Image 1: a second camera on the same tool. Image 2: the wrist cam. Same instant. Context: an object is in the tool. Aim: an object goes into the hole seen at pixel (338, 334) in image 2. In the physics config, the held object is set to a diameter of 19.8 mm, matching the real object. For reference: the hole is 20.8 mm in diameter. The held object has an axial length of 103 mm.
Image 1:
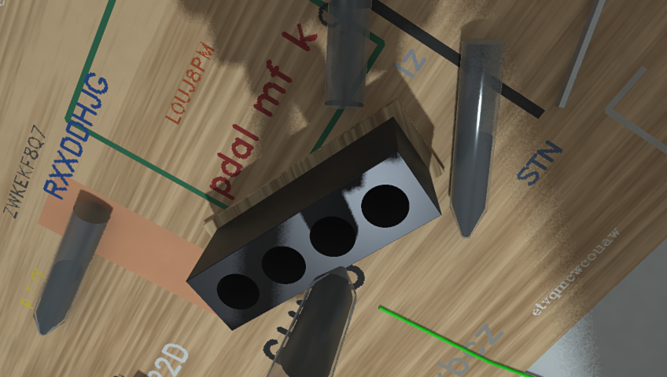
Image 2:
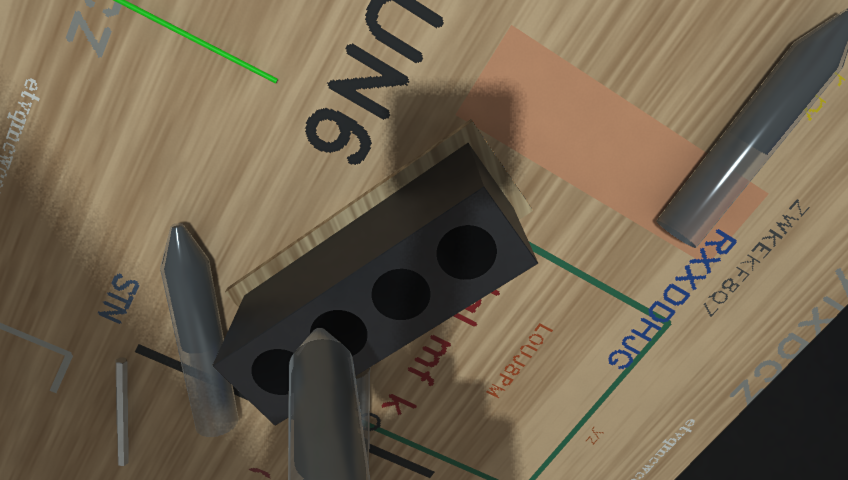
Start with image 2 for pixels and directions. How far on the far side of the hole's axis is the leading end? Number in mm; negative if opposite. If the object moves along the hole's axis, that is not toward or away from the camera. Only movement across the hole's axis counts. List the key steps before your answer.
Image 2: leading end at [319, 334], hole at [338, 334]
Image 1: leading end at [341, 271], hole at [332, 237]
Let g be the gap along the axis, d the offset away from image 2's camera, and s the offset to the right in image 2
s ≈ -6.6 mm
In image 2 it looks 0.7 mm out along the axis: 0.55 g + 0.83 d + 0.02 s = 0.7
In image 1 it looks 13.9 mm out along the axis: 0.5 g - 0.86 d - 0.07 s = 13.9
Solving: g = 13.4 mm, d = -7.9 mm
Answer: -7.9
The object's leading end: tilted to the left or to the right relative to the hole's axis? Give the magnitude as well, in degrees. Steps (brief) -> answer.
Leading end at [319, 334]
50 mm back along its center line: [326, 438]
If it were straight, that would be at [297, 438]
The difference has a component of 28.7 px to the right
At about 3.82 px/mm, that's 28.7 / 3.82 = 7.5 mm
Its tail end leans asin(7.5 / 50) = 9° that way, so its leading end points to the left
Answer: Left, 9 degrees
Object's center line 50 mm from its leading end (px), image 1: [311, 349]
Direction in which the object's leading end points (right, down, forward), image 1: [0.22, -0.38, 0.90]
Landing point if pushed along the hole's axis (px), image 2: [323, 313]
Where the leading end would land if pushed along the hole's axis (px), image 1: [343, 254]
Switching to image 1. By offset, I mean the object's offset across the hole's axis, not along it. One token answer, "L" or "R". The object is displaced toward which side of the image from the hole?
R
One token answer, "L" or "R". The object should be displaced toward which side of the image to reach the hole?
L
